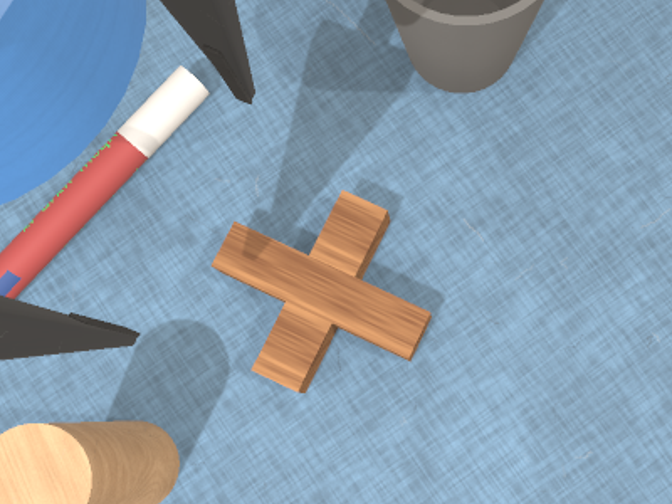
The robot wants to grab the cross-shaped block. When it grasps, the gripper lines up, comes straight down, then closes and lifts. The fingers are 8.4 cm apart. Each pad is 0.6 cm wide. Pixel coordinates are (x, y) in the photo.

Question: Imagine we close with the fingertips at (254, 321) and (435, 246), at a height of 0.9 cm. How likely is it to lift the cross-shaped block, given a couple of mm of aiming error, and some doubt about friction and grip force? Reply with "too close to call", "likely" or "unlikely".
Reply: likely
